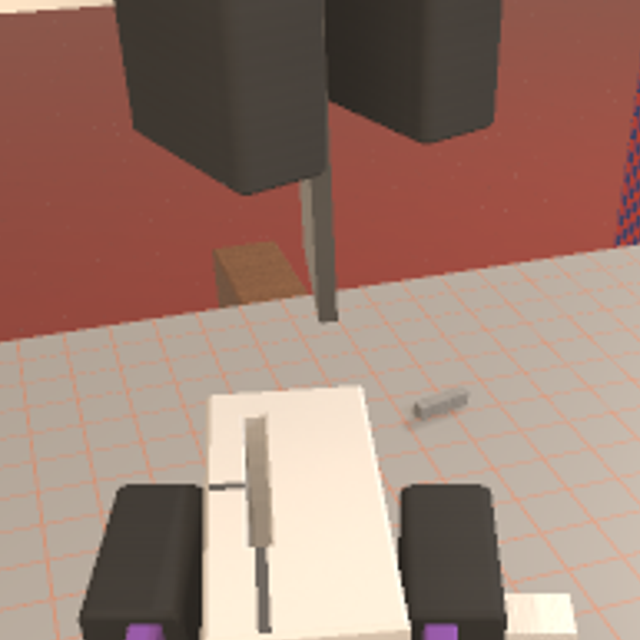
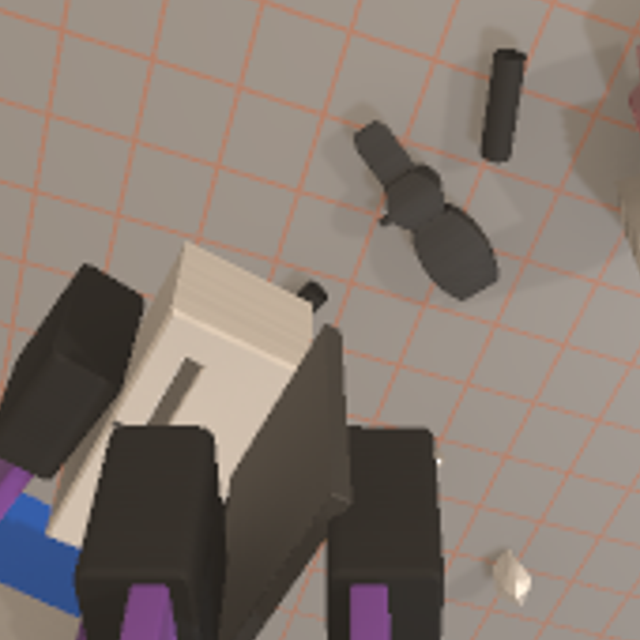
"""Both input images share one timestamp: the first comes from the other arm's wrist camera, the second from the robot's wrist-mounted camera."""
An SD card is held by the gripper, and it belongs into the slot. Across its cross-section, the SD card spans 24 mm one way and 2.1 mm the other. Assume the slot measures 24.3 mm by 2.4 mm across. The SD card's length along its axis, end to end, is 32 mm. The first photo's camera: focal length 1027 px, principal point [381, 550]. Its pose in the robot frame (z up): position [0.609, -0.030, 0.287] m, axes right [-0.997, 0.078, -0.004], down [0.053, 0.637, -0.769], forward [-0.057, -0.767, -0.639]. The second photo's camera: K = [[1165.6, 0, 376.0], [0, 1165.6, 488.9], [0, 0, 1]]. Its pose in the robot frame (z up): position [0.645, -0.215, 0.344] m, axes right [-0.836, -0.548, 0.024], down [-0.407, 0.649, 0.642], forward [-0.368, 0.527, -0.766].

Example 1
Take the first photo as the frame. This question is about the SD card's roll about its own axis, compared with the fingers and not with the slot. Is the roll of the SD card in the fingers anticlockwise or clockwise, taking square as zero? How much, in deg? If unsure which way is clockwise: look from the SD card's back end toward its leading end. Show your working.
Across its leading end, its midline runs from [310, 282] to [328, 281]
Square in the fingers, that would run from [312, 284] to [326, 280]
So it's rolled about 30° clockwise
=> 30° clockwise

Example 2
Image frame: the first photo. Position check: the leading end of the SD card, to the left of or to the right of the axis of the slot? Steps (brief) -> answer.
Leading end at [319, 282], slot at [256, 474]
Gap along the axis ≈ 12.6 mm
Pushed straight in, it lands at [323, 375]
Its miss has a component of 74.0 px to the right
Scale that way ≈ 8.52 px/mm
Offset = 74.0 / 8.52 = 8.7 mm
=> Right

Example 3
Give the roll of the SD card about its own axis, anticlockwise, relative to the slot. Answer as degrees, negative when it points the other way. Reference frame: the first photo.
+1

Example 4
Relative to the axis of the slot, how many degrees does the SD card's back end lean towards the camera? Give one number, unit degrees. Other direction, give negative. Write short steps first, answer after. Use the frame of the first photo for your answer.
Leading end at [319, 282]
10 mm back along its center line: [314, 196]
If it were straight, that would be at [315, 198]
The difference has a component of 2.5 px further from the camera
At about 3.42 px/mm, that's 2.5 / 3.42 = 0.7 mm
Its back end leans asin(0.7 / 10) = 4° that way, so its leading end points nearer to the camera
=> -4

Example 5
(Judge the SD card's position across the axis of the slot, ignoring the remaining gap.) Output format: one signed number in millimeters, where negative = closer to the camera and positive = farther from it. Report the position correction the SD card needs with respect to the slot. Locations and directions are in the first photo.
-20.3
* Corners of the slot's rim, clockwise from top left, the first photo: [243, 415], [263, 414], [271, 544], [247, 546]
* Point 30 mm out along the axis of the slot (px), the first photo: [229, 207]
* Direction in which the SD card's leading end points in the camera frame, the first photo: [0.02, 0.81, 0.59]
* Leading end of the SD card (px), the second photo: [283, 406]
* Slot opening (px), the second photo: [154, 429]
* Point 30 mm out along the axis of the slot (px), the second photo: [121, 592]
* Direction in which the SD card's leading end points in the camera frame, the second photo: [-0.05, -0.59, 0.80]
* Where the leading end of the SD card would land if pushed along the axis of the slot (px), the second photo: [287, 346]
